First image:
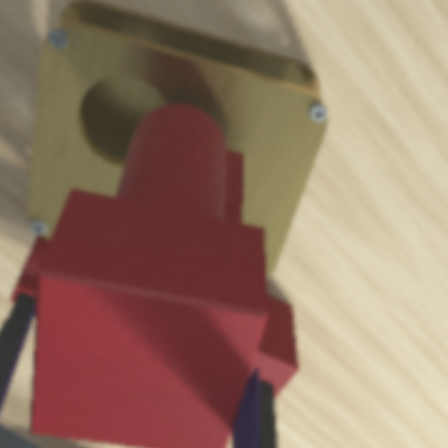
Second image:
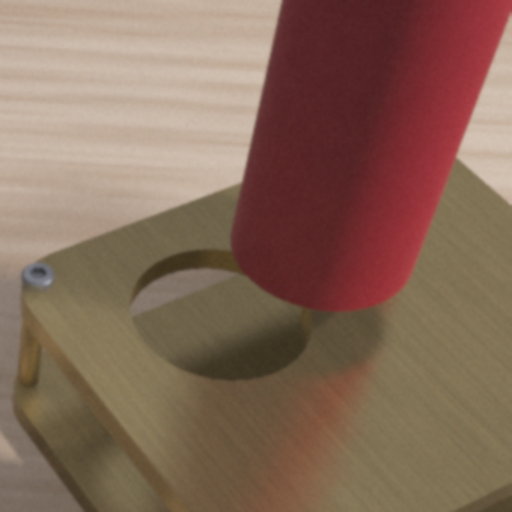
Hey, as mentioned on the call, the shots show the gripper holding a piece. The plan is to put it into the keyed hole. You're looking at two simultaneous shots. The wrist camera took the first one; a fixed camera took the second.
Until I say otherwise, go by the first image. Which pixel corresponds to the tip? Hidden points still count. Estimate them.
(179, 150)
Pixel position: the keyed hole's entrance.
(126, 123)
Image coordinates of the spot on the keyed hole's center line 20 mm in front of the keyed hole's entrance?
(119, 146)
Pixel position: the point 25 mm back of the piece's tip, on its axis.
(174, 180)
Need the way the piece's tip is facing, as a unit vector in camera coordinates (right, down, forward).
[-0.02, -0.64, 0.77]
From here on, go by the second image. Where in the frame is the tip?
(321, 246)
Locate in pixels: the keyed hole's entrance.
(220, 312)
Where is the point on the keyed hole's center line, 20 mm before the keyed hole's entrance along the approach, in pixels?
(241, 235)
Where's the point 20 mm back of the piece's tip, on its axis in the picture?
(346, 164)
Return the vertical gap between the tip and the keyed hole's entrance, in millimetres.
9.0
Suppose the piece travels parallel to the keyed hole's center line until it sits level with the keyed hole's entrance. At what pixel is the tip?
(310, 280)
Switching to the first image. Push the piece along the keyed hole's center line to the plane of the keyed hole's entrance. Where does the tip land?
(181, 140)
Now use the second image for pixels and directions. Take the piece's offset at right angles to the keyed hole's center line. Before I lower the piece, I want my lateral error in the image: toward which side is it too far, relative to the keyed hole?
The right.
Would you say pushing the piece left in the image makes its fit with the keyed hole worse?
No
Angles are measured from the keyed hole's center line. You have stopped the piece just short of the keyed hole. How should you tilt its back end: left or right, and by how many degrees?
Right, 2°
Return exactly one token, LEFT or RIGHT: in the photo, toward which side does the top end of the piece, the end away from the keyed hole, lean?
LEFT
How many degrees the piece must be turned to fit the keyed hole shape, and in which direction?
3° clockwise
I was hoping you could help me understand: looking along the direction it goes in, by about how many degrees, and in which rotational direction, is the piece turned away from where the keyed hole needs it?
3° counterclockwise
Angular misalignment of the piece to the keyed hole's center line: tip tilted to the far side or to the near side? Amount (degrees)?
0 degrees
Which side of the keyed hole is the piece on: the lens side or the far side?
the far side
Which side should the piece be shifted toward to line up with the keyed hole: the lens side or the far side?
the lens side
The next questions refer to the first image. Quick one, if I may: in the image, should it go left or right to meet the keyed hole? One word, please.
left
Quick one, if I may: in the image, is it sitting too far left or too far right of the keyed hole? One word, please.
right
